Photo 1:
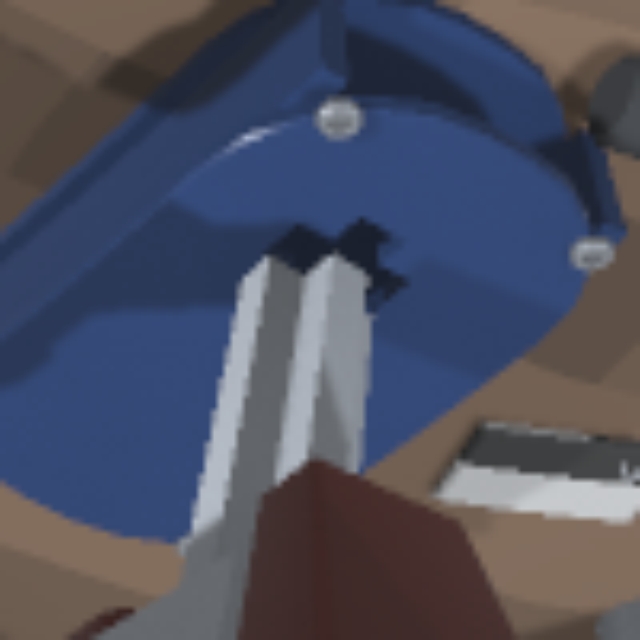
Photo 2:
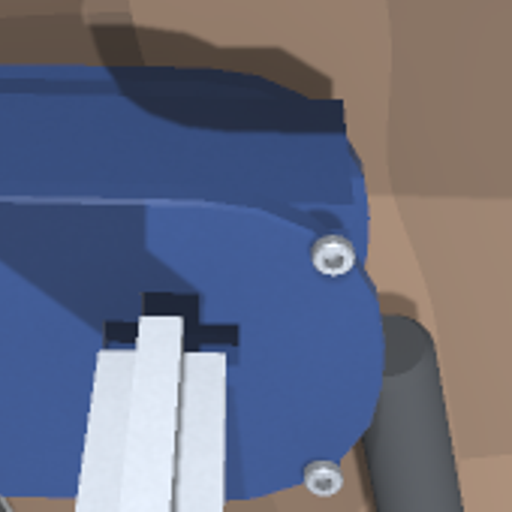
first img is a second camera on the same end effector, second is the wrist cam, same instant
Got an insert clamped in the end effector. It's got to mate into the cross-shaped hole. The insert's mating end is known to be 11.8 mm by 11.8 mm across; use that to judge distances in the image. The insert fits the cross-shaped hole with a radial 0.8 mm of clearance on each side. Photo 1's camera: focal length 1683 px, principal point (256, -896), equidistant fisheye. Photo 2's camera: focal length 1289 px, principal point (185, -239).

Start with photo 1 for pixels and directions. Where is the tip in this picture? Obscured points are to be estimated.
(308, 298)
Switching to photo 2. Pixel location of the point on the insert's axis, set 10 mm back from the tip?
(155, 455)
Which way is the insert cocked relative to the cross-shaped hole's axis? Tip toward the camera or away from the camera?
away
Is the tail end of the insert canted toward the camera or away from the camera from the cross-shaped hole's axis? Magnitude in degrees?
toward, 8°
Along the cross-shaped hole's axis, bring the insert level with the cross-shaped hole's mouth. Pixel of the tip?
(166, 319)
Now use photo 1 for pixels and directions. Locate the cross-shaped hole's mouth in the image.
(336, 268)
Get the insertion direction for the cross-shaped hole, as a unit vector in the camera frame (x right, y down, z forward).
[0.01, -0.09, 1.00]
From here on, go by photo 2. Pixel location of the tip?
(162, 369)
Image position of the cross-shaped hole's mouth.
(170, 343)
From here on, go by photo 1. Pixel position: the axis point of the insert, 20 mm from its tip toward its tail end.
(286, 446)
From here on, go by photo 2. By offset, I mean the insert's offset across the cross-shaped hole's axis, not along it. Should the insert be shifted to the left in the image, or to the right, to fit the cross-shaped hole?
It should be shifted to the right.
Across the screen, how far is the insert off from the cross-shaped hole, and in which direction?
0.6 mm to the left
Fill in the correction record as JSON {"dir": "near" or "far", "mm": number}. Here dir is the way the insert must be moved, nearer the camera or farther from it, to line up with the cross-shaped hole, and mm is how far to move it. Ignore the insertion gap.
{"dir": "far", "mm": 3.1}
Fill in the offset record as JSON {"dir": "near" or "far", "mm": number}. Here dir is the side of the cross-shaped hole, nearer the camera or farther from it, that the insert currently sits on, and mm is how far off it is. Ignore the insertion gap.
{"dir": "near", "mm": 3.1}
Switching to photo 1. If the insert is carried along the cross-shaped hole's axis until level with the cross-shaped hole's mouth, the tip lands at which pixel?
(307, 257)
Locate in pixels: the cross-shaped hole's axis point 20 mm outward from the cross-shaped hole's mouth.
(343, 422)
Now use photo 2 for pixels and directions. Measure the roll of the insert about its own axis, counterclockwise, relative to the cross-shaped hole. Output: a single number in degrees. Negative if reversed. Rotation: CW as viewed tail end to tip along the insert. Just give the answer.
0
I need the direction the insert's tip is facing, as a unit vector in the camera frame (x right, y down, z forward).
[0.04, -0.29, 0.96]
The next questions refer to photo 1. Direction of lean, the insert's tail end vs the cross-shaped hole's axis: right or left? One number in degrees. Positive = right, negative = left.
-6
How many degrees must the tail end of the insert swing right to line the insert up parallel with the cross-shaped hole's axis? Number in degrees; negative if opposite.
+6
